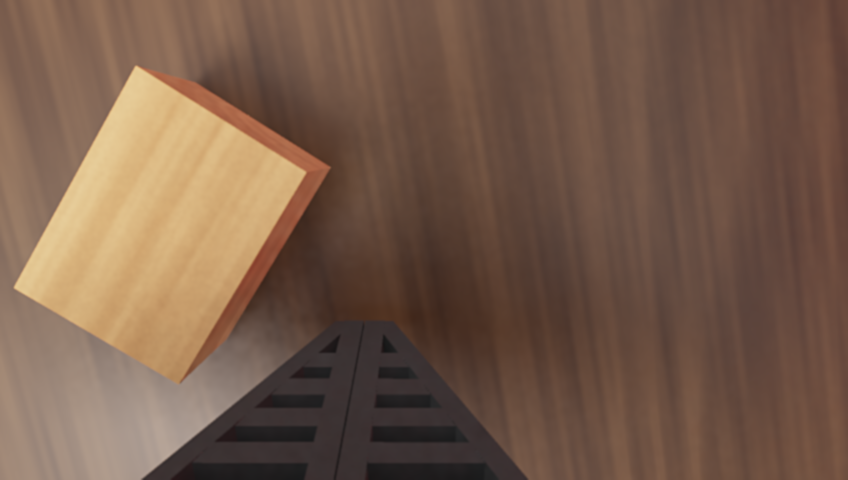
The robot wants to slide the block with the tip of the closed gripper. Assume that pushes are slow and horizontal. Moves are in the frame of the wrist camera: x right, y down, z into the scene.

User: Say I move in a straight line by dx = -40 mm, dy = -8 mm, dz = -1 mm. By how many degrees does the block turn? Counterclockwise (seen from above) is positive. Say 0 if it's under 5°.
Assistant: -51

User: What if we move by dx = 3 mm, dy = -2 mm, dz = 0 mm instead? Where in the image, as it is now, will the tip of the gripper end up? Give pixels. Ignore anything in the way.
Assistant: [384, 332]

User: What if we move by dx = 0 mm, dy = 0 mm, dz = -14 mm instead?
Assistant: [357, 360]
